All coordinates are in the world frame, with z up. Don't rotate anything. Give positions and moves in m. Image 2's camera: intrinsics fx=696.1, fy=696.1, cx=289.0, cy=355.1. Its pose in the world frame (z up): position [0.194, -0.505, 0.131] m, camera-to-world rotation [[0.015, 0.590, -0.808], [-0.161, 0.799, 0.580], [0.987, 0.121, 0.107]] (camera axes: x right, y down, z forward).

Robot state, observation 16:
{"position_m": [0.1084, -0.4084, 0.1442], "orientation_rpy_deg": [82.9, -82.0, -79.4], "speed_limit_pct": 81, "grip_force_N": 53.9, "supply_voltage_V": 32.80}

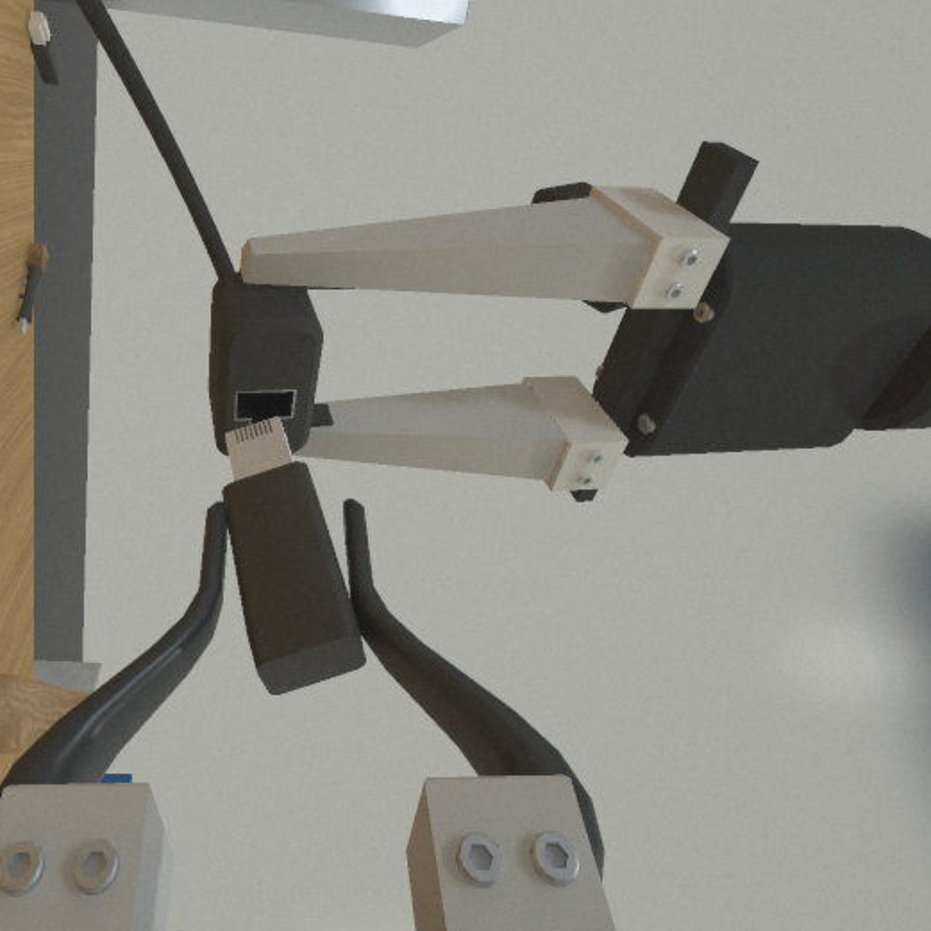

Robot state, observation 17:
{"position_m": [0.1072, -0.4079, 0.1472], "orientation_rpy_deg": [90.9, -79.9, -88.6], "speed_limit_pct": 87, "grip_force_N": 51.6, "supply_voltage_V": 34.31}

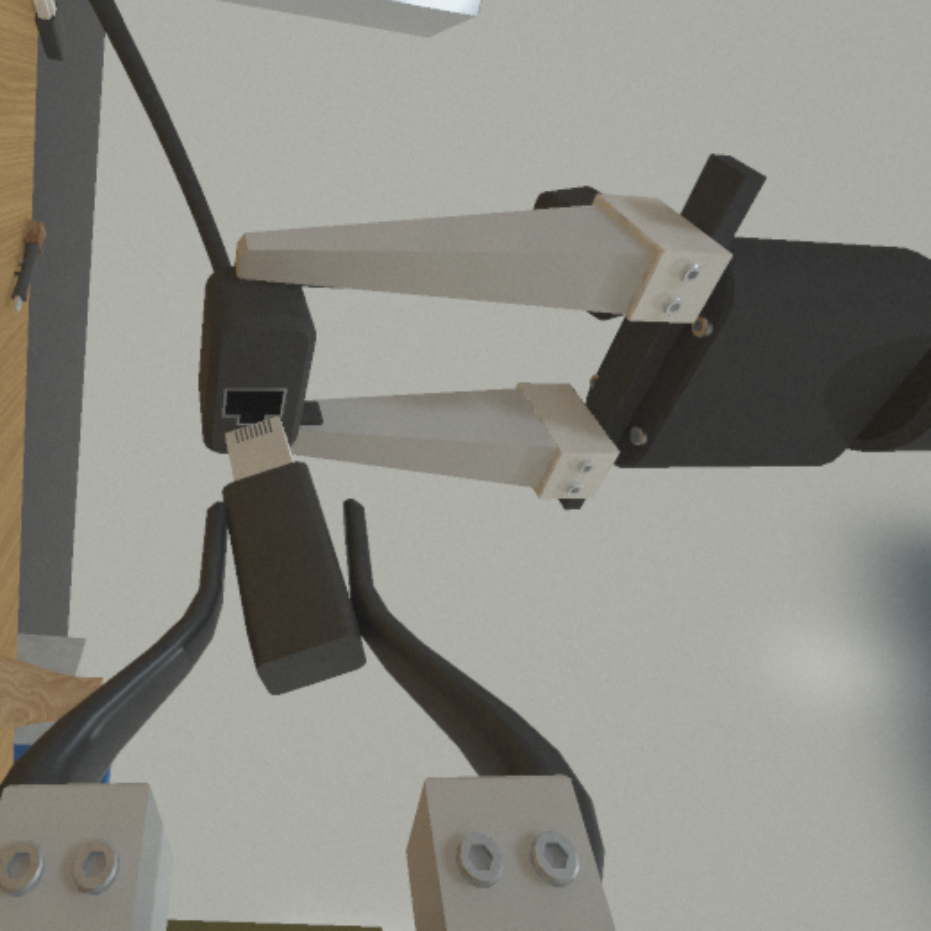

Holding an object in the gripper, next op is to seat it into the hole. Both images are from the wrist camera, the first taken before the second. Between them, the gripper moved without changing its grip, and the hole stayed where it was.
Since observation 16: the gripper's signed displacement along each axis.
[-0.0012, 0.0005, 0.0030]
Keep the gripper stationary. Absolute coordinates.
[0.1072, -0.4079, 0.1472]
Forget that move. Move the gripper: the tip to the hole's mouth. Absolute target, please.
[0.1021, -0.4121, 0.1462]
